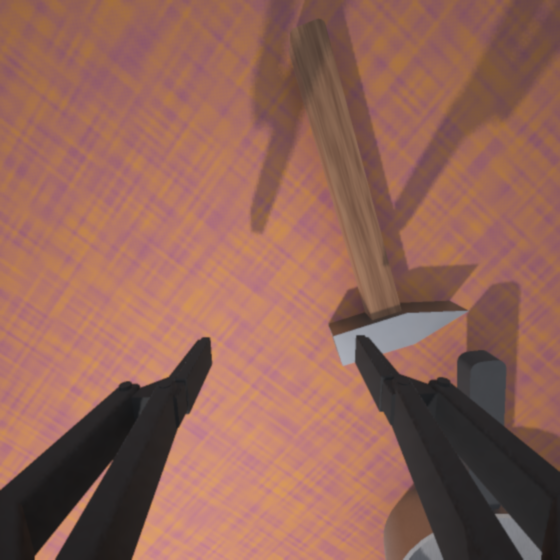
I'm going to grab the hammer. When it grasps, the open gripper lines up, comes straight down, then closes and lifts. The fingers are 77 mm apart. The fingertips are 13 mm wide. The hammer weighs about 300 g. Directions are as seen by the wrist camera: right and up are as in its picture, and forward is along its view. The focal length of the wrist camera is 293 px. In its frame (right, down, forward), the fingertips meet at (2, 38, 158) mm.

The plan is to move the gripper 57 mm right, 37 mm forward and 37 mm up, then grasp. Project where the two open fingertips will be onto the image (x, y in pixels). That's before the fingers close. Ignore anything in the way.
(309, 281) and (426, 279)

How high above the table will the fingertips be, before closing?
10 mm

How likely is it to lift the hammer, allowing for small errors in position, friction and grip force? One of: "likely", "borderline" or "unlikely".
likely
